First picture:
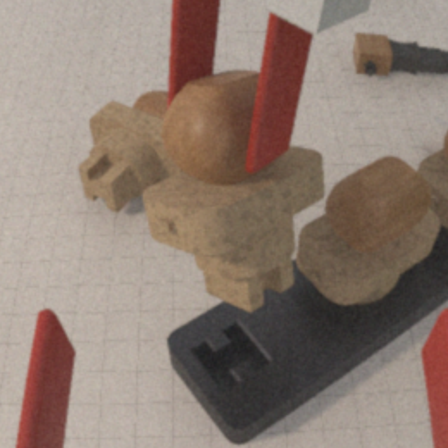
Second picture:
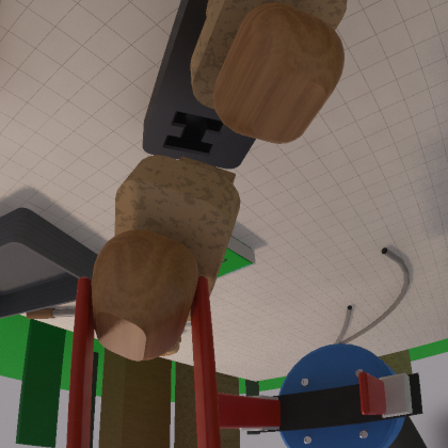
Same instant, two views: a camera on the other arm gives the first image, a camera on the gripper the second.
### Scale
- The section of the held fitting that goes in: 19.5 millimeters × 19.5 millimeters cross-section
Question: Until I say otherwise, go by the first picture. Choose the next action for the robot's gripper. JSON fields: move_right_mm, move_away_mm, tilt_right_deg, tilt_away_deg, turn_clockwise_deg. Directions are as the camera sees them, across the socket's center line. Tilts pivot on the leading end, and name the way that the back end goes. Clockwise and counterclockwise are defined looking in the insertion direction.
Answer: {"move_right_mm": -6.3, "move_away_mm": -4.5, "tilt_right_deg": 8, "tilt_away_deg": -25, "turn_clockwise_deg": 11}
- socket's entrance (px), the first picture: [230, 353]
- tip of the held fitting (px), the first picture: [250, 289]
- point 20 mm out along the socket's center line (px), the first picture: [230, 324]
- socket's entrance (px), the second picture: [194, 135]
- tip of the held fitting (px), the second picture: [204, 185]
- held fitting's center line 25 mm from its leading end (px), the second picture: [180, 229]
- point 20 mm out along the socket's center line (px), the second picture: [196, 170]
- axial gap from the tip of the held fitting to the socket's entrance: 3.38 cm
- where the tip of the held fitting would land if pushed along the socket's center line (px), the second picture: [200, 122]
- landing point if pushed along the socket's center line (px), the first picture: [248, 343]
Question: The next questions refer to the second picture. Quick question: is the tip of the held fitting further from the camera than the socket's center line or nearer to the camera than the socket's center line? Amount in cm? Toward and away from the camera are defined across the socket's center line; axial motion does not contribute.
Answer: nearer, 0.72 cm
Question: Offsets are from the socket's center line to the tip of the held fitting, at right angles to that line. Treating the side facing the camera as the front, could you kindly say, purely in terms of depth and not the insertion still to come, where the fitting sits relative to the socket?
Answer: In front of it
